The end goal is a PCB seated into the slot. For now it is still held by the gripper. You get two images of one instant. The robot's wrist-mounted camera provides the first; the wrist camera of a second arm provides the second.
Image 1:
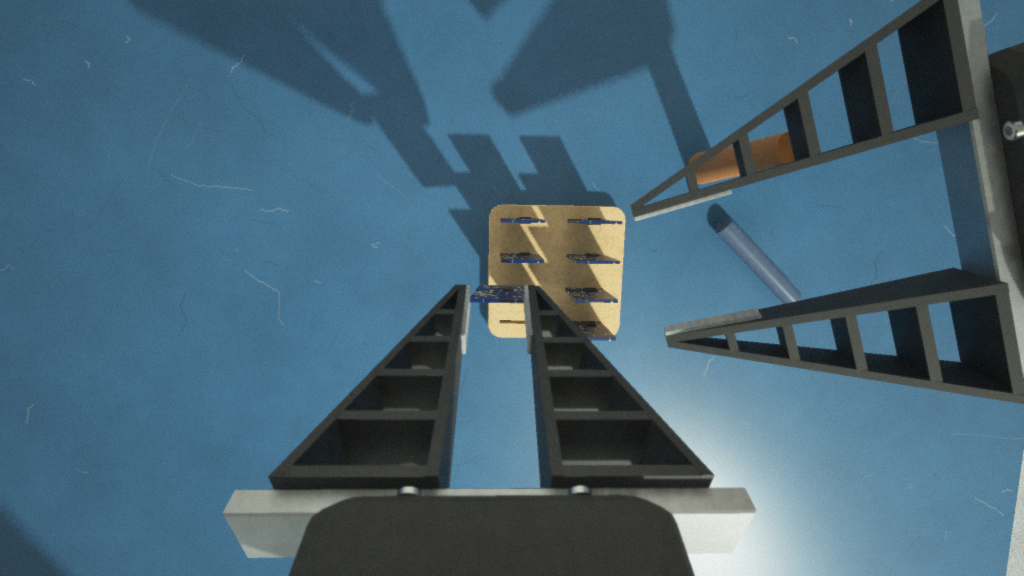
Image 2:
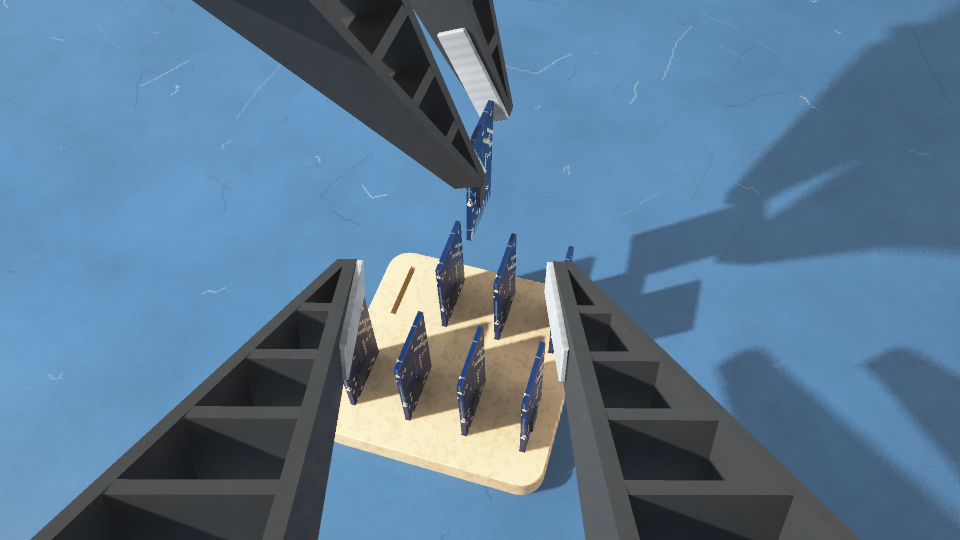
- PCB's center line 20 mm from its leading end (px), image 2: [479, 171]
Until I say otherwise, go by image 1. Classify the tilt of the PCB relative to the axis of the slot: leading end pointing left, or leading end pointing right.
right
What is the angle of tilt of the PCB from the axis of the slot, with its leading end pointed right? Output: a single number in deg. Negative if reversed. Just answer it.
4
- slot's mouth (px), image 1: [518, 322]
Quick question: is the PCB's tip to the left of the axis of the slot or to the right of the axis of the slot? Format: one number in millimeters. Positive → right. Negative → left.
-9.3
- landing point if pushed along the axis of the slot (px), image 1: [501, 275]
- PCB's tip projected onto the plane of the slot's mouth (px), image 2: [481, 284]
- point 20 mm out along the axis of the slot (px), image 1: [519, 331]
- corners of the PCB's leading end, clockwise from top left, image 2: [485, 194], [490, 195], [471, 241], [466, 240]
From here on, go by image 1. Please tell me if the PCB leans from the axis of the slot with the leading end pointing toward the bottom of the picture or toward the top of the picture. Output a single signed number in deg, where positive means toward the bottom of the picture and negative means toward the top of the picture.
1
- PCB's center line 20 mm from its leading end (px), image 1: [499, 293]
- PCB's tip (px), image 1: [501, 286]
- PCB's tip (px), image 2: [478, 217]
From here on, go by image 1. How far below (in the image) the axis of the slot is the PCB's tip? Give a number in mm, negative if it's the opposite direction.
-26.1
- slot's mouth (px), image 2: [403, 289]
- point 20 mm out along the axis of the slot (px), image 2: [397, 255]
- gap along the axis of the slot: 37.4 mm
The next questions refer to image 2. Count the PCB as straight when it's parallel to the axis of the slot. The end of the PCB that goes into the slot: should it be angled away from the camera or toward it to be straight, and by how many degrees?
Away from the camera, 3°
